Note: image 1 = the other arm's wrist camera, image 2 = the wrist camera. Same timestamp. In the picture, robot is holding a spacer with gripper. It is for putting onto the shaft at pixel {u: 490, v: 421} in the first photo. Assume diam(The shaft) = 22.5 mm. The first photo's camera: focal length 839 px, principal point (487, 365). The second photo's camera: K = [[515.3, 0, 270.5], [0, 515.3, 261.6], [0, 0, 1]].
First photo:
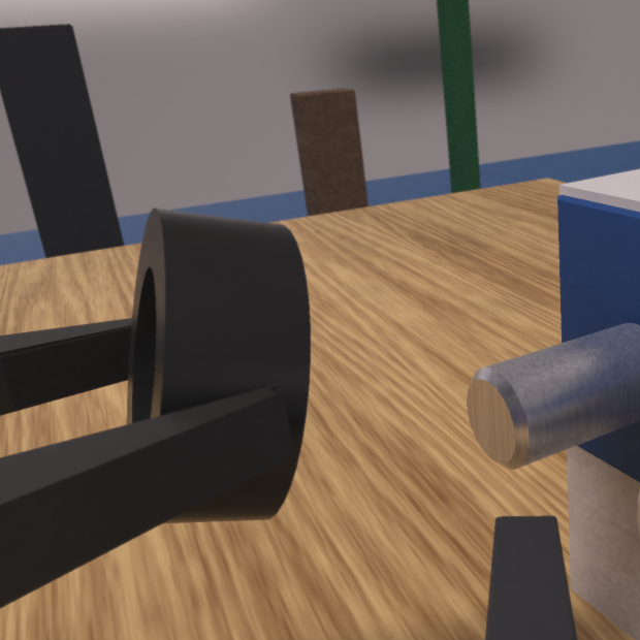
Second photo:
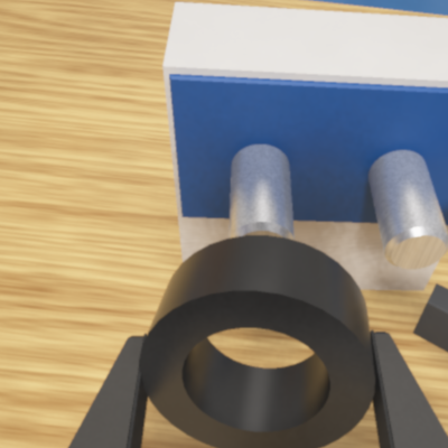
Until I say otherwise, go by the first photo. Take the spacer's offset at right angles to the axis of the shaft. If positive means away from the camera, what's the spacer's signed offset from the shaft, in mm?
-9.3 mm
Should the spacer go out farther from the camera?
Yes
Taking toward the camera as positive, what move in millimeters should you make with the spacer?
-9.3 mm
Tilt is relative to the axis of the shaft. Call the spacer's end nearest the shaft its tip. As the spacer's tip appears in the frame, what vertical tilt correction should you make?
Tip tilted up
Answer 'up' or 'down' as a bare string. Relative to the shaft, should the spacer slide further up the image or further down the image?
down
